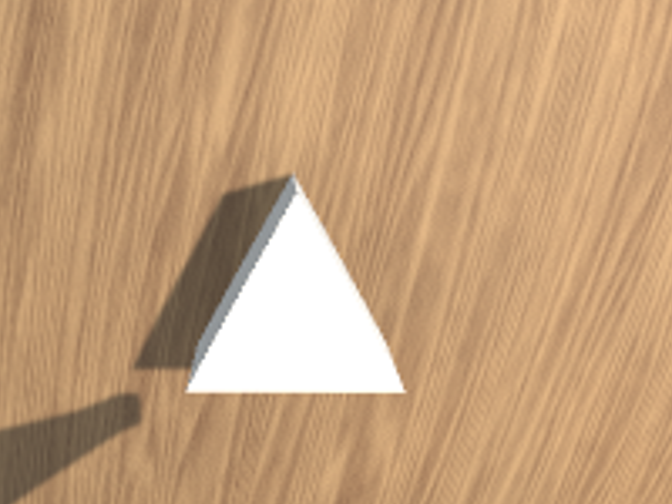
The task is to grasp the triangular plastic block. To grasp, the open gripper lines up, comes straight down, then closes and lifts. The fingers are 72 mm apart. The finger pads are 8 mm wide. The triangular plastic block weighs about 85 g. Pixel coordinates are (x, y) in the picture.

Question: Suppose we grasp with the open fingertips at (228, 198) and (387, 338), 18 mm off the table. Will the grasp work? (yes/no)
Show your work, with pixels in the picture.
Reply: Way in: a finger hits the triangular plastic block at (400, 388).
Answer: no
